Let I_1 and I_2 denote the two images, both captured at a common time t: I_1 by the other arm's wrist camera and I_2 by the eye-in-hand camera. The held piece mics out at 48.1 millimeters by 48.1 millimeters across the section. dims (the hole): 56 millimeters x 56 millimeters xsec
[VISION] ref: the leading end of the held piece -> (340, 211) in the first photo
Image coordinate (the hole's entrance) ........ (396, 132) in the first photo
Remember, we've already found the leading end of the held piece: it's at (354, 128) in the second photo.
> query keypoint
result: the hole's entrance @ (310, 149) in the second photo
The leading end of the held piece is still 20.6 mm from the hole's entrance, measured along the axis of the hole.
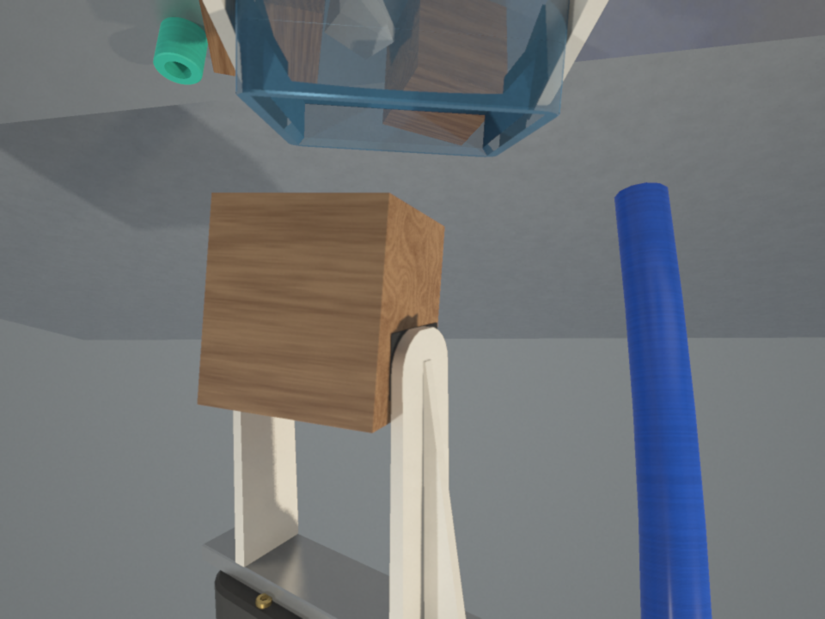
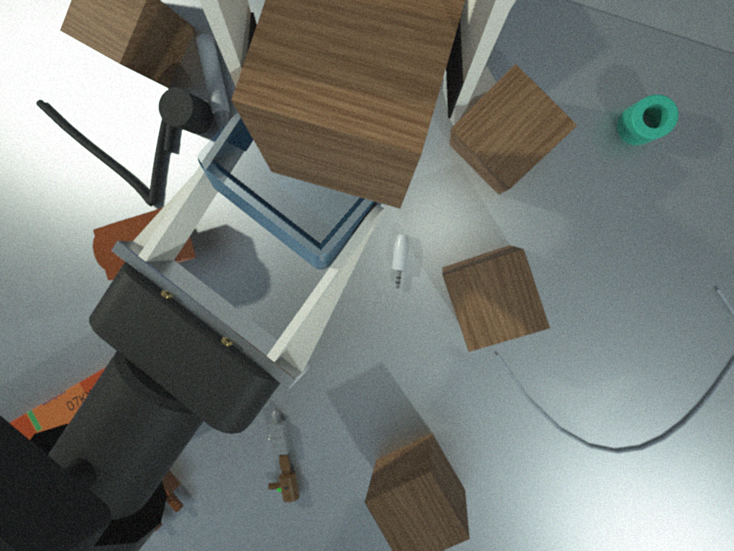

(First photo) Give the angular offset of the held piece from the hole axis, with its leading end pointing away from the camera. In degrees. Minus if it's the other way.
7

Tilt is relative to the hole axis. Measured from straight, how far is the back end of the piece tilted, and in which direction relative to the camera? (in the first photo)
7°, toward the camera

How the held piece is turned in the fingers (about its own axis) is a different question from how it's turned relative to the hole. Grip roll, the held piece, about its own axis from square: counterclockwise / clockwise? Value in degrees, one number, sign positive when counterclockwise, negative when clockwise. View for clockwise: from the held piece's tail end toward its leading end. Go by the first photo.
-15

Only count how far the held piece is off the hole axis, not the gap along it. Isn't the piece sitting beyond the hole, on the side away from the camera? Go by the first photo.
Yes

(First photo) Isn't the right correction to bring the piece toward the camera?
Yes

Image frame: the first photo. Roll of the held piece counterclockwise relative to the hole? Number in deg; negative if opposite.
22
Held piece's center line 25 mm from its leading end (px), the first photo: (334, 299)
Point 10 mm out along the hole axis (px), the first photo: (394, 172)
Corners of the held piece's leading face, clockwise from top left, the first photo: (211, 192), (389, 192), (444, 226), (308, 223)
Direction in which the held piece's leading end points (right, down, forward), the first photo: [0.07, -1.00, -0.01]
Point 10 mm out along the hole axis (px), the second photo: (309, 136)
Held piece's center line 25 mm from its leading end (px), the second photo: (354, 95)
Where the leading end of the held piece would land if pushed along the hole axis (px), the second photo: (351, 155)
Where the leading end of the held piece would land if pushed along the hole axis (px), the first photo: (342, 135)
